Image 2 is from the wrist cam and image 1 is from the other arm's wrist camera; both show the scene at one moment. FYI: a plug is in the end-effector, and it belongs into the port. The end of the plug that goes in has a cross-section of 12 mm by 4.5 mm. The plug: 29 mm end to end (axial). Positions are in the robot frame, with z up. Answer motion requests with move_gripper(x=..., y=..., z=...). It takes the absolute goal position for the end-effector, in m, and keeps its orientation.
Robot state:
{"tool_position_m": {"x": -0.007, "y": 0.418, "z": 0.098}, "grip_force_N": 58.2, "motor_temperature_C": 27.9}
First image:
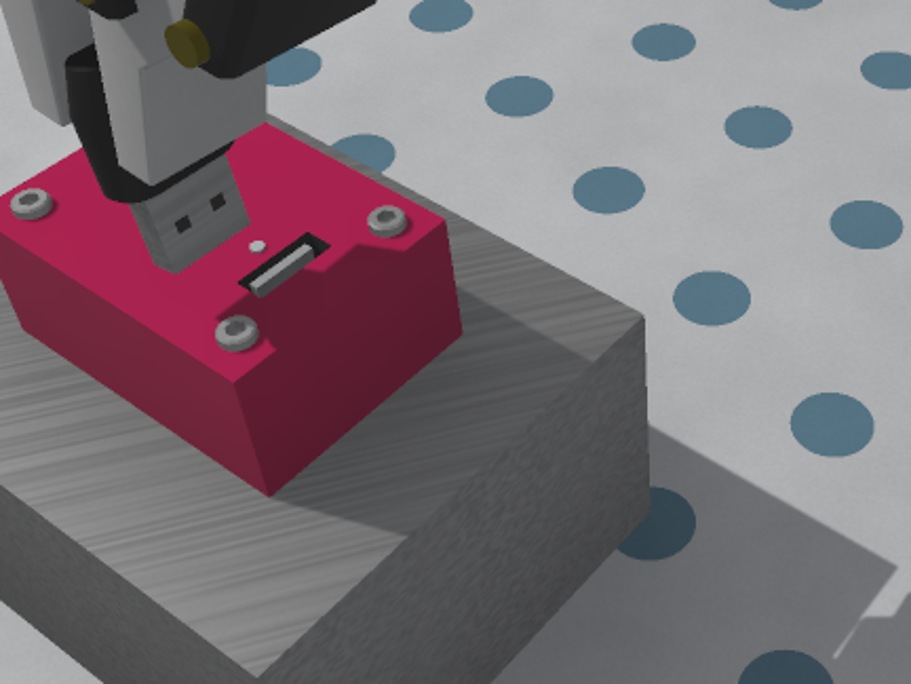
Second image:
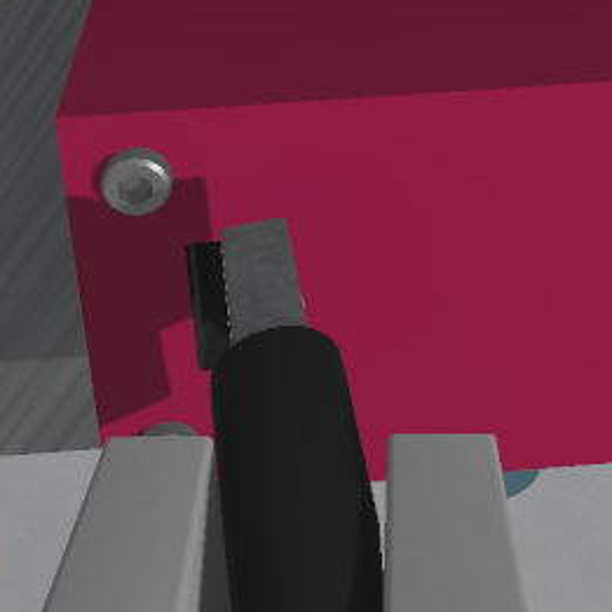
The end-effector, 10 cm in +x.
move_gripper(x=0.093, y=0.418, z=0.098)
